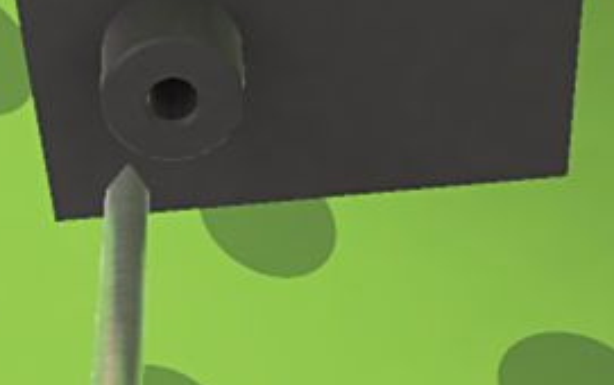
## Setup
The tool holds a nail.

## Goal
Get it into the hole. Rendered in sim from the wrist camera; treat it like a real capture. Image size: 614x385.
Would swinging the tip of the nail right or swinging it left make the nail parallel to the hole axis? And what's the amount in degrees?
1° left
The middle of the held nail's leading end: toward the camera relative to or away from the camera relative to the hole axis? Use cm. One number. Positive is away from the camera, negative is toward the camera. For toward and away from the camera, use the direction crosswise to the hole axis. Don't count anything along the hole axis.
0.62
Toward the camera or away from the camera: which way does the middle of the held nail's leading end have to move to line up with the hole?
toward
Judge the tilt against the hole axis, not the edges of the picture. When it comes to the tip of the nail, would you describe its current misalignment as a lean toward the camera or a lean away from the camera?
Away
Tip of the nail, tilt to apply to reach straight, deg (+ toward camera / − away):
8°
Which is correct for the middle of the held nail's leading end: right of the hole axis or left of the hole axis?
left
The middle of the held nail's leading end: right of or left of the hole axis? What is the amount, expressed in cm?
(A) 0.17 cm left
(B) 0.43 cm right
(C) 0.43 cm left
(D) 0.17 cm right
C
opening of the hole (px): (172, 102)
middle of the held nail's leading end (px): (129, 167)
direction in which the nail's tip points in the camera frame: [0.04, -0.59, 0.81]
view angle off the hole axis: 33°
